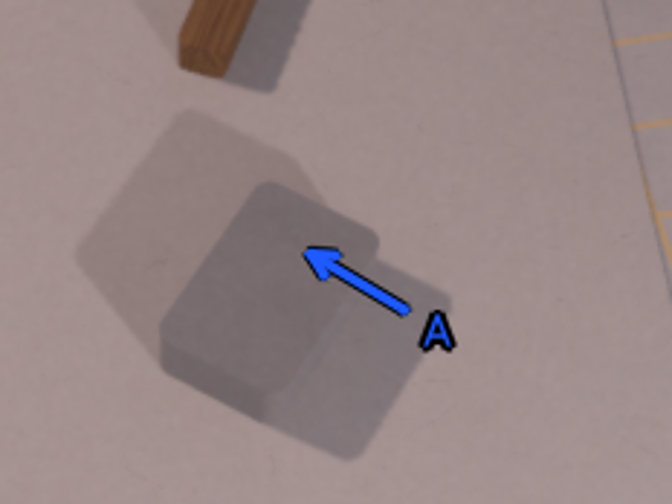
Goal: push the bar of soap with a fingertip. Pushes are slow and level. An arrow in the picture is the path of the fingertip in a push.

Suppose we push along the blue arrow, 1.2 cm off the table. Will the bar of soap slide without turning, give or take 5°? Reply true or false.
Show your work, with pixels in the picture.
The push goes from [404, 310] to [310, 253].
In the picture, it goes mostly left.
The center of mass is at [269, 301].
The push's line passes above the center of mass.
Pushing left, above the center of mass, turns it counterclockwise.
Answer: false
